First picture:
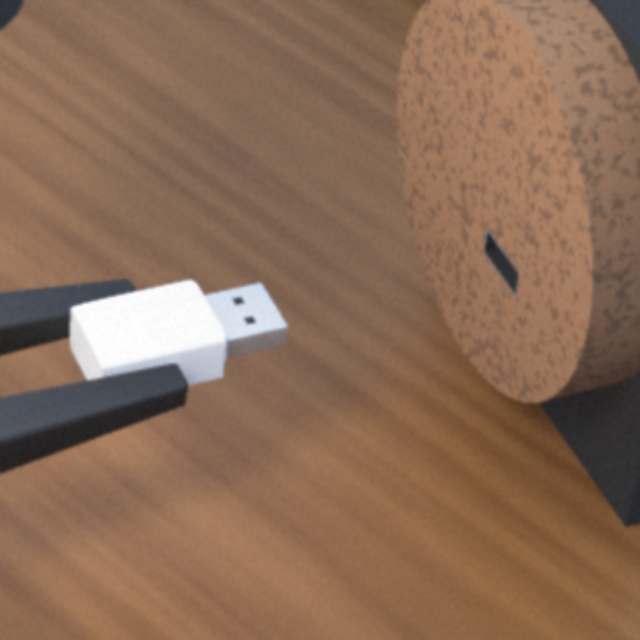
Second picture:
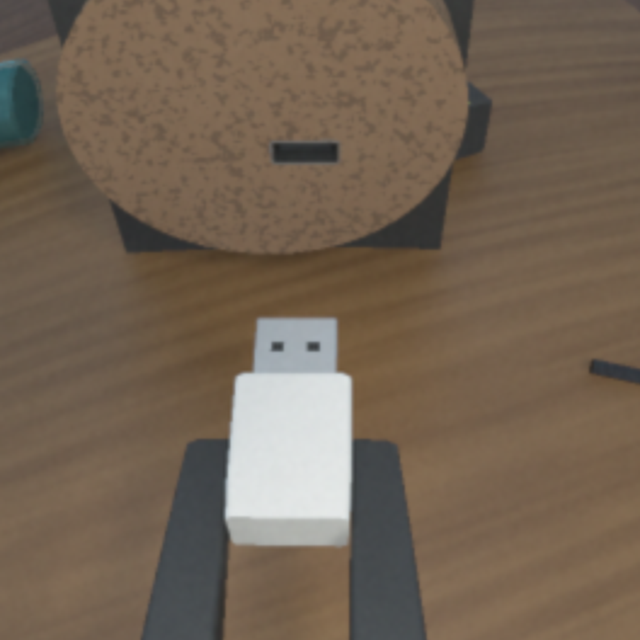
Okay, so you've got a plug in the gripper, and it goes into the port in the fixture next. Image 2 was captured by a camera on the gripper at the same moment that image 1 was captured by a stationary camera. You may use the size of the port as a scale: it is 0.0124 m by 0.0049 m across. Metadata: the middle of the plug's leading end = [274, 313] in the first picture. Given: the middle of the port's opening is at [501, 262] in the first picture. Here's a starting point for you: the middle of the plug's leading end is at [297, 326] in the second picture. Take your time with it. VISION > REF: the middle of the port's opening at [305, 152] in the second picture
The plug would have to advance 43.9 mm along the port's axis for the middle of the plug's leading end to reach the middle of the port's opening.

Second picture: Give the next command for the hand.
It's lined up and straight, so slide it straight in.
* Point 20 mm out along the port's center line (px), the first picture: [399, 285]
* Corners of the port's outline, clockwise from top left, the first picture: [487, 230], [519, 273], [515, 294], [484, 251]
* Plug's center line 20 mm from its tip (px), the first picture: [165, 338]
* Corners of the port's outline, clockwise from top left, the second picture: [271, 143], [338, 142], [338, 161], [273, 162]
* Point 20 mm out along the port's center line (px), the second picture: [302, 221]
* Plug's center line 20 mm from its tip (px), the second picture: [292, 438]
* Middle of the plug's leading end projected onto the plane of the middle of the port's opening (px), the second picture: [305, 152]
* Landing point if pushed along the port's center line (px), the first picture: [501, 262]
